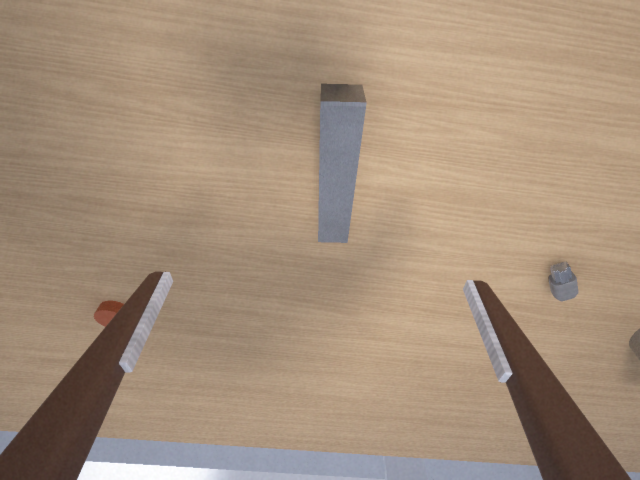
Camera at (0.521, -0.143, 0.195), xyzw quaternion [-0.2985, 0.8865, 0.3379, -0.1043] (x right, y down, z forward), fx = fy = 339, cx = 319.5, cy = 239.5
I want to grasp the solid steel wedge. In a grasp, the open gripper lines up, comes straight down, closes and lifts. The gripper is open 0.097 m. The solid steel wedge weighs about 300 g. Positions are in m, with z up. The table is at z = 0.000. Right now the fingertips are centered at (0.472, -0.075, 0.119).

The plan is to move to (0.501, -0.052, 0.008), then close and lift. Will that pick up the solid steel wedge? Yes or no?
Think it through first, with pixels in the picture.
Open fingertips: (175, 133) and (342, 137)
Their height above the table: 0.008 m
Way in: a finger hits the solid steel wedge at (344, 145).
Answer: No

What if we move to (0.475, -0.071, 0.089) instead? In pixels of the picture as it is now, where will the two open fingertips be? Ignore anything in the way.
(186, 221) and (428, 228)

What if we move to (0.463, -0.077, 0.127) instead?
(194, 301) and (497, 309)
